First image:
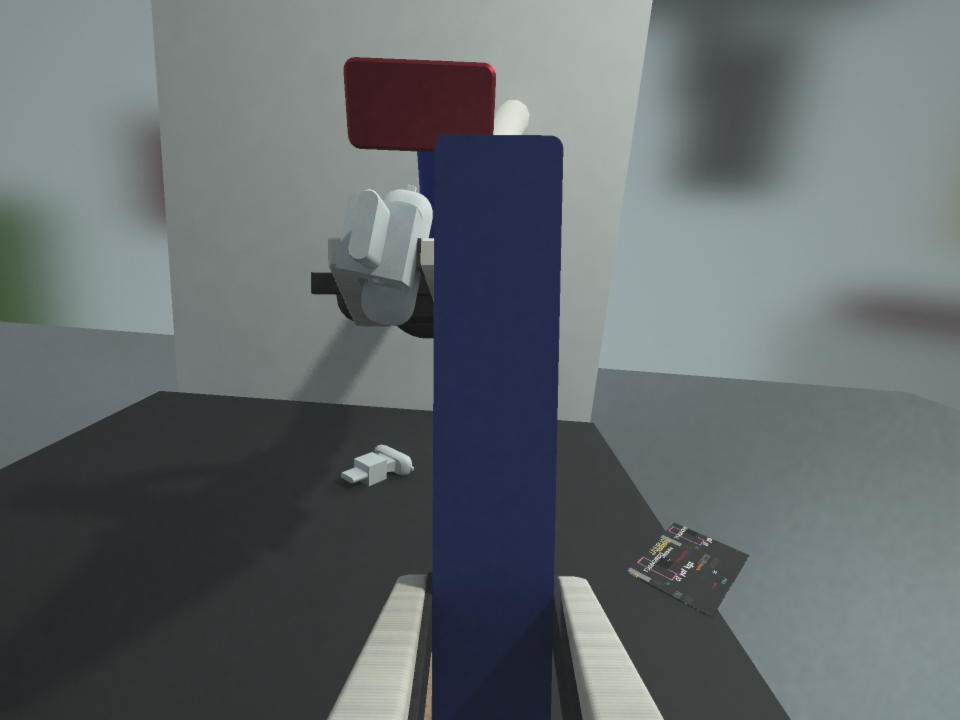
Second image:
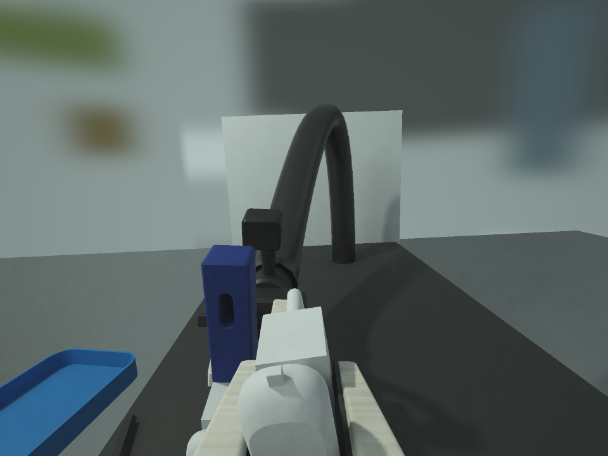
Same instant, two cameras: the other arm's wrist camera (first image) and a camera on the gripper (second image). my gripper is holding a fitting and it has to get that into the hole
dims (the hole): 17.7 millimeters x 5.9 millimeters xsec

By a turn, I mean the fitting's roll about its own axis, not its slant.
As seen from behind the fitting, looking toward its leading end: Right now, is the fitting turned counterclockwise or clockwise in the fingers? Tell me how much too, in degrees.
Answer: Counterclockwise, 11°
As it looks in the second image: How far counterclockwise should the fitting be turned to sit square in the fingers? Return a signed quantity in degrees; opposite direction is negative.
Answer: -11
